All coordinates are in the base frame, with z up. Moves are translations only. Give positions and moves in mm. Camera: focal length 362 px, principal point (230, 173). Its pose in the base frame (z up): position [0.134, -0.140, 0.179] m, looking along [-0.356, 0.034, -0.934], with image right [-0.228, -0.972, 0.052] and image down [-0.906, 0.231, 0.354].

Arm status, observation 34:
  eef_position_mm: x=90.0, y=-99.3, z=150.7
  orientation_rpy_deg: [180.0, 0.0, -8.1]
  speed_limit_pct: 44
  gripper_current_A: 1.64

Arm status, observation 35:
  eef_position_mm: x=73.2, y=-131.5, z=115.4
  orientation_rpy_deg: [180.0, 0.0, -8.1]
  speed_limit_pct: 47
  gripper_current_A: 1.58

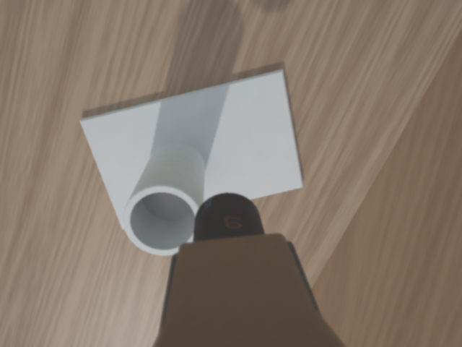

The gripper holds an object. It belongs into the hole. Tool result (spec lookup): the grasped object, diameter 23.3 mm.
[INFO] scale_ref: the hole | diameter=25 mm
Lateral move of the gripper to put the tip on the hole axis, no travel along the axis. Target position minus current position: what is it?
x=0.6, y=24.9, z=0.0
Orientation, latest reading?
[180.0, 0.0, -8.1]
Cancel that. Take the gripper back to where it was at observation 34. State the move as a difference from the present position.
x=16.8, y=32.2, z=35.3
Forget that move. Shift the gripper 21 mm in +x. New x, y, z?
x=94.2, y=-131.5, z=115.4
